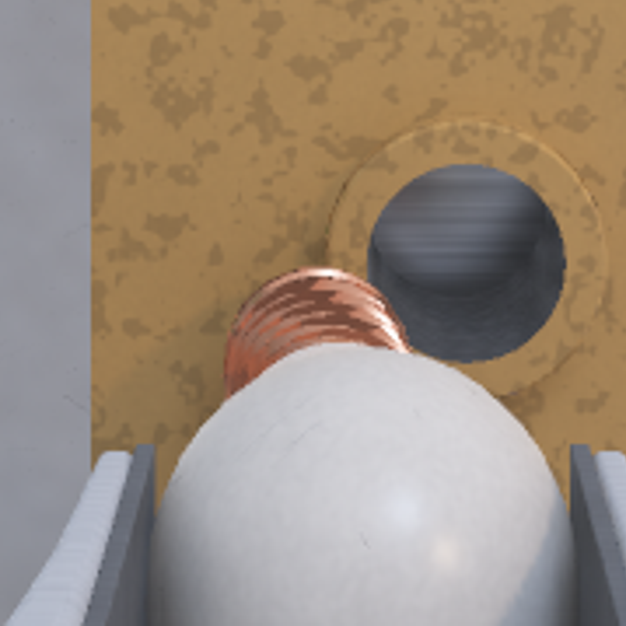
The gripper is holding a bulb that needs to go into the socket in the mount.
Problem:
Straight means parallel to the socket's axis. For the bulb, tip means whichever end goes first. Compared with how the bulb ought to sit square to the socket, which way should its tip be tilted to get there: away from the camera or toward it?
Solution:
Away from the camera

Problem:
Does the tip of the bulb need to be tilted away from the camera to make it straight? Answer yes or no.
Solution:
yes

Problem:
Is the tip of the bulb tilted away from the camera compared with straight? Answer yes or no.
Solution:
no

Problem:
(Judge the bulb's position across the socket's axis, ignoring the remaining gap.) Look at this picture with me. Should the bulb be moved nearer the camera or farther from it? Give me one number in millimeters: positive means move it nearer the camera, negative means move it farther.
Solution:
+7.2 mm

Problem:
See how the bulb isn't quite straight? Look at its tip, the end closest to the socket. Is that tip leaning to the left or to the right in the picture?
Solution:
Left

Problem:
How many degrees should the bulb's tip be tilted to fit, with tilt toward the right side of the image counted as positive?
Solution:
7°

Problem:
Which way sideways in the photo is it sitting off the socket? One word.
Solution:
left
